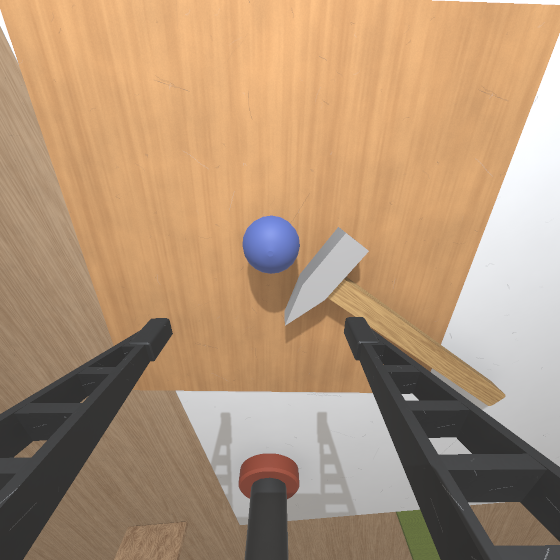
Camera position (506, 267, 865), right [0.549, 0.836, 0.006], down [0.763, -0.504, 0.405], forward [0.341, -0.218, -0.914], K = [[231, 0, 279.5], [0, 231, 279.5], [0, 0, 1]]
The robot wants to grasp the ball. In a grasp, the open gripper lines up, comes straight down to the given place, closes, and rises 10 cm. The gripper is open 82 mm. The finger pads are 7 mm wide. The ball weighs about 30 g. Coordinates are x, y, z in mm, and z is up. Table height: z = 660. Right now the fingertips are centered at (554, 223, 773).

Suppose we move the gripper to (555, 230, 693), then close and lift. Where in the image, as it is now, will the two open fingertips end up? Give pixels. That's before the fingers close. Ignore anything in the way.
(222, 263) and (326, 263)

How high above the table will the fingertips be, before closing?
33 mm

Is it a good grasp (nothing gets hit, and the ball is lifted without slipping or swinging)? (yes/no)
no

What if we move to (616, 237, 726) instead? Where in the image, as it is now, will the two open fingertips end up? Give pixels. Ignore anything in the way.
(271, 338) and (381, 338)

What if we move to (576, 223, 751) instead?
(214, 330) and (351, 329)

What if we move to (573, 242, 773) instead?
(228, 336) and (396, 335)

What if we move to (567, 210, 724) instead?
(200, 306) and (316, 305)
